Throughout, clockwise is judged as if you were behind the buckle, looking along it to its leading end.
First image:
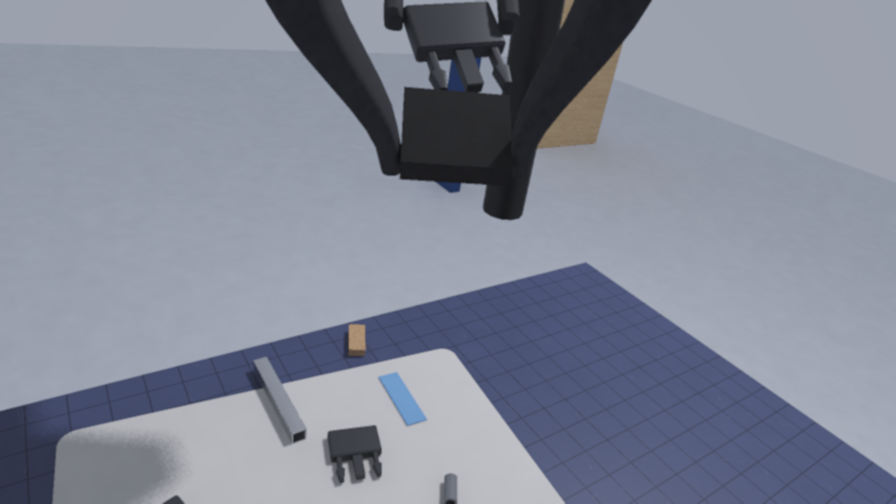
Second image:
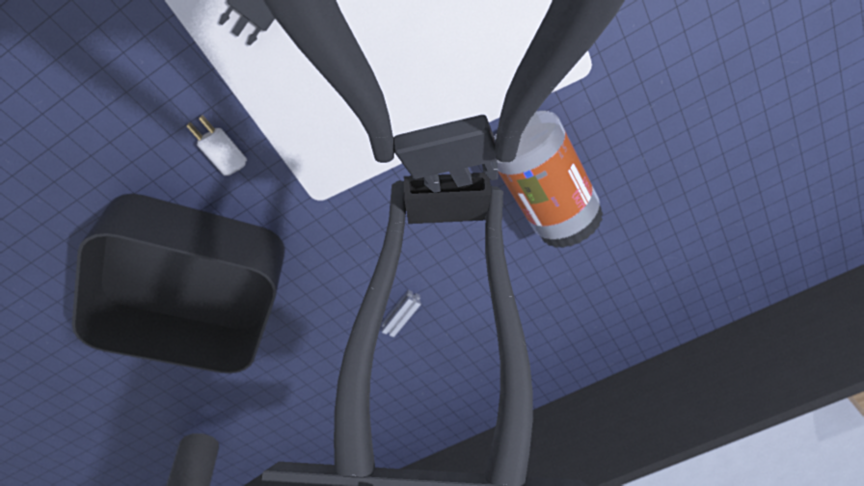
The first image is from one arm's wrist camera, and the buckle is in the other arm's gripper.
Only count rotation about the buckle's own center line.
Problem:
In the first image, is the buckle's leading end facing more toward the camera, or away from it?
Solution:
toward
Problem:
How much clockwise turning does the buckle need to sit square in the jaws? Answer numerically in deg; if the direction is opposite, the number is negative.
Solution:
+6
